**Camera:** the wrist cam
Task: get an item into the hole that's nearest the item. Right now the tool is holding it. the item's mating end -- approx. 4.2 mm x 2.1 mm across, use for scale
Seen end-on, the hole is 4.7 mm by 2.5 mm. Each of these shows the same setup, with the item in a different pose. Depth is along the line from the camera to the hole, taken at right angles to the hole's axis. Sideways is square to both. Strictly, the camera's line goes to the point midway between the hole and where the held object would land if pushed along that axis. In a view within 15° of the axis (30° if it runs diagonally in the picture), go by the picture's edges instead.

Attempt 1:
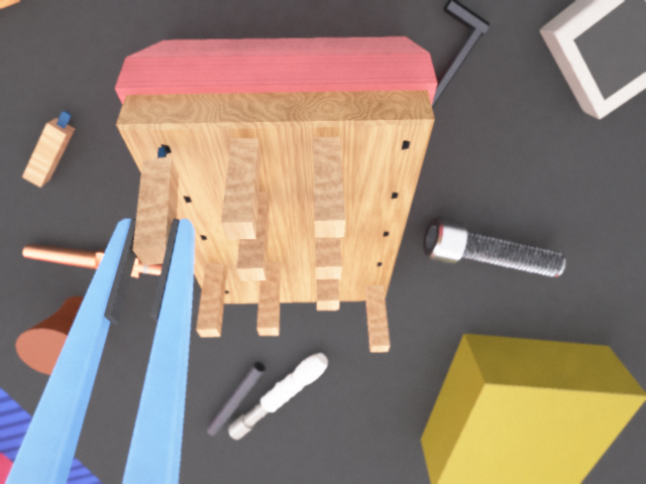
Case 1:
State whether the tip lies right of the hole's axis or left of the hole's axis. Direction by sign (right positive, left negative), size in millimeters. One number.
-1.2
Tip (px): (162, 149)
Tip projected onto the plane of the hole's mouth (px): (162, 149)
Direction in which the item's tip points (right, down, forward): [-0.13, -0.84, 0.52]

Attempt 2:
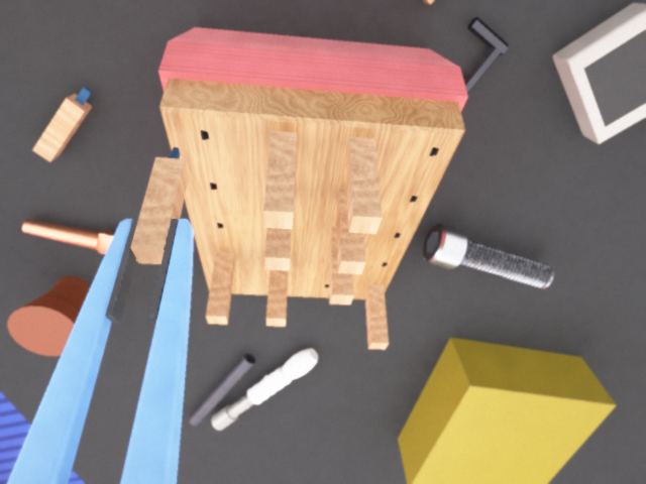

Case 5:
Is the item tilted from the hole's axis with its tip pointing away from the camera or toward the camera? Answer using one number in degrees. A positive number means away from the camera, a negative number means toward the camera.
0.0

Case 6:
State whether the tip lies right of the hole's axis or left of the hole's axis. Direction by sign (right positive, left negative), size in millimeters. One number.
-8.1
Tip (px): (177, 150)
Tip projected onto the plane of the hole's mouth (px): (180, 137)
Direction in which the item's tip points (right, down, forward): [0.00, -0.84, 0.54]

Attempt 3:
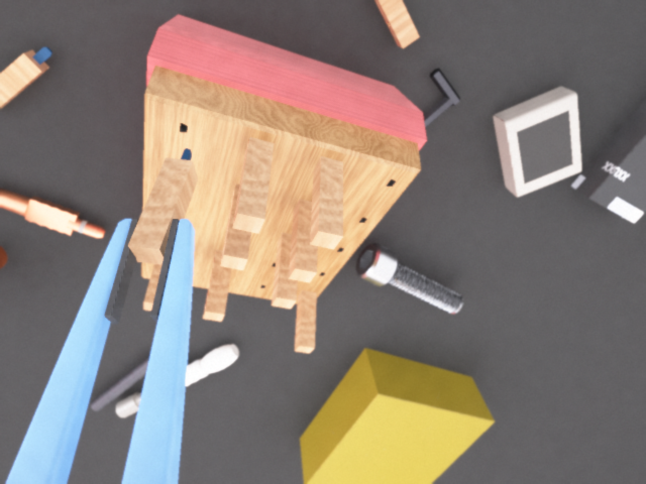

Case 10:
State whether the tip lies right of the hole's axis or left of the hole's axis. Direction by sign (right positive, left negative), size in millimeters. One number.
3.8
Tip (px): (189, 151)
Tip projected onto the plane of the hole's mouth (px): (194, 130)
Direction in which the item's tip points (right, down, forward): [0.11, -0.83, 0.55]

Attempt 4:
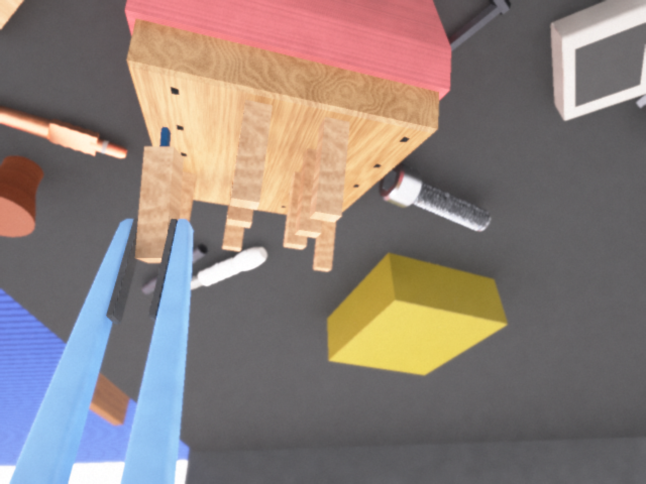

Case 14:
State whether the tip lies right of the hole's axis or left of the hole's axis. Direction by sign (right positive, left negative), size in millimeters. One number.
-0.4
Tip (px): (166, 128)
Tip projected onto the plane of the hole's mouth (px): (174, 88)
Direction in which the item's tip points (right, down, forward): [0.00, -0.98, 0.19]

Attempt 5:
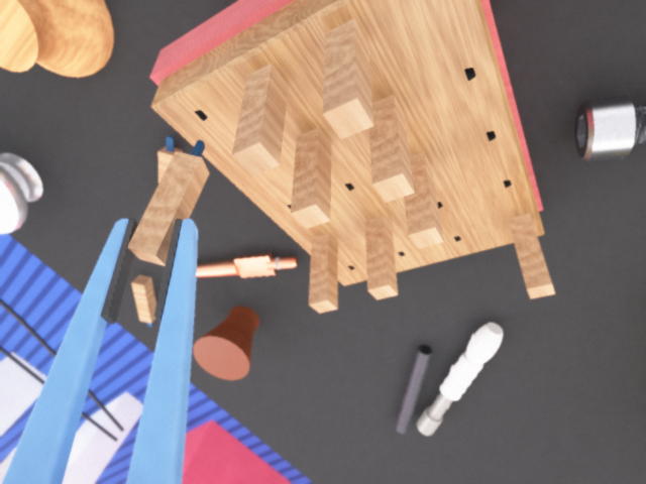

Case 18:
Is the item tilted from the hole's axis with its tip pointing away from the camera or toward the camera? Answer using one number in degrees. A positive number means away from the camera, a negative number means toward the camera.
-16.4

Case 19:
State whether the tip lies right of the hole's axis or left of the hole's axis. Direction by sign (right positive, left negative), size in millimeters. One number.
2.5
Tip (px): (202, 142)
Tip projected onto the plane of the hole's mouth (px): (206, 125)
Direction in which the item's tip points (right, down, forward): [0.28, -0.88, 0.38]

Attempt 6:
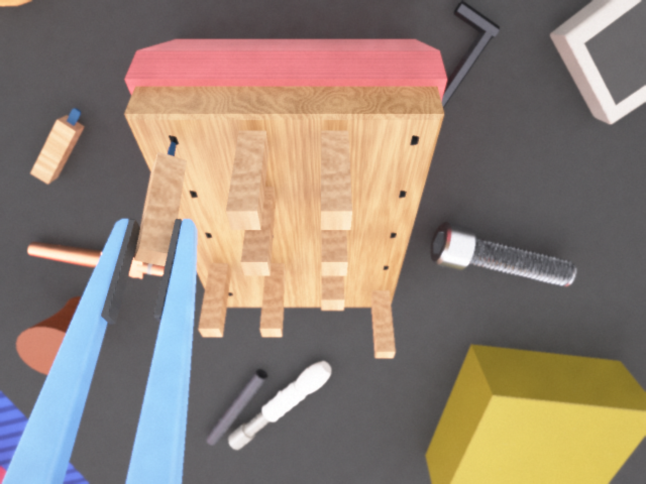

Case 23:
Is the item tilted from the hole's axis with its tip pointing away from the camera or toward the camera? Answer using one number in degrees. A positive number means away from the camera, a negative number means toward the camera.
-5.6

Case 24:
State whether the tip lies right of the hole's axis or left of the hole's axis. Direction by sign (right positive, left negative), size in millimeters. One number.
0.0
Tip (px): (172, 144)
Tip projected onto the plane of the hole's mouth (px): (173, 140)
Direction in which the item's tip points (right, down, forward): [-0.02, -0.88, 0.47]

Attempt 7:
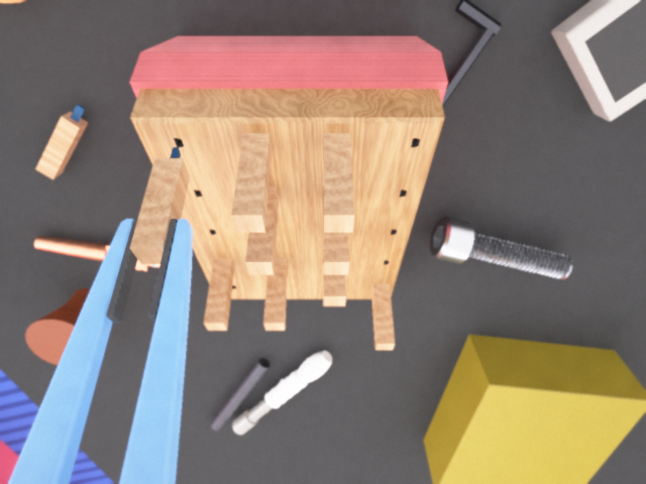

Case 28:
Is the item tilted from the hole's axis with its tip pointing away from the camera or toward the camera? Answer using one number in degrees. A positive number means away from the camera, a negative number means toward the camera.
0.0

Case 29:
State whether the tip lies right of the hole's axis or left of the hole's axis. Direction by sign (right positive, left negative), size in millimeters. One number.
0.0
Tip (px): (177, 150)
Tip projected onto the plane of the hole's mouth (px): (179, 142)
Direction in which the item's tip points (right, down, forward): [0.00, -0.84, 0.54]

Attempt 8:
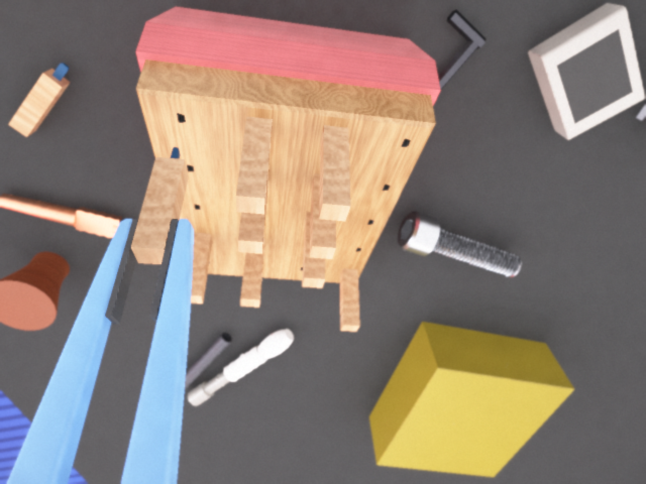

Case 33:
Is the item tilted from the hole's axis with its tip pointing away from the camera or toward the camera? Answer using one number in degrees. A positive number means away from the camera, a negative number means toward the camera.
2.4

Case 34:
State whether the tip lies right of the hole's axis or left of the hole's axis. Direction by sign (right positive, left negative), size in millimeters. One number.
1.0
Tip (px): (177, 150)
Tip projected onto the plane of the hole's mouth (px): (183, 122)
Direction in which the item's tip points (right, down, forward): [0.00, -0.84, 0.54]
